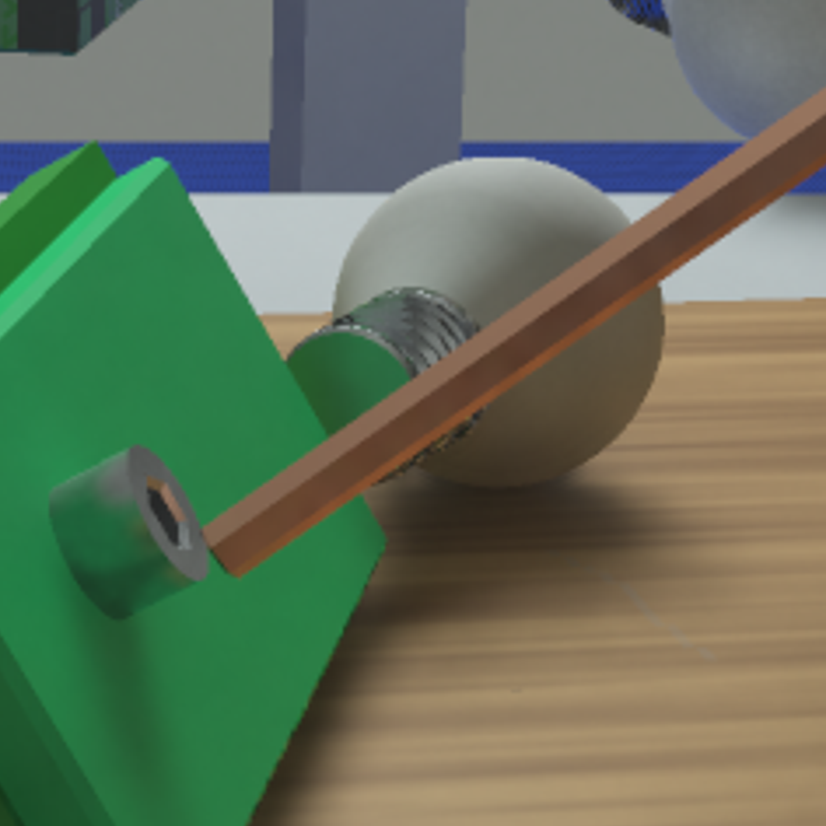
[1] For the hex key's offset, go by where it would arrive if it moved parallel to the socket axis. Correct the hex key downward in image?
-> No

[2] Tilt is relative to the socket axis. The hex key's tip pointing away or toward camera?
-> toward

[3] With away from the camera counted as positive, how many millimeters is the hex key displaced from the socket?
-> -2.4 mm

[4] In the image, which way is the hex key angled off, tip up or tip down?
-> Tip down

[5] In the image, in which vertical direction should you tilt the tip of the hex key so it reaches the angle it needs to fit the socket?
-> Up
